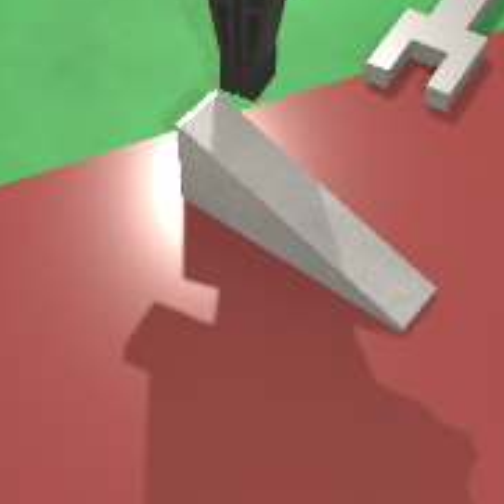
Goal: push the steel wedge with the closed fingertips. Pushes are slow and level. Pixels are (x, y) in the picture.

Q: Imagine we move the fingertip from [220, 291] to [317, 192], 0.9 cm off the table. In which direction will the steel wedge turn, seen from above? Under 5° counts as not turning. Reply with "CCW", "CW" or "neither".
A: CCW
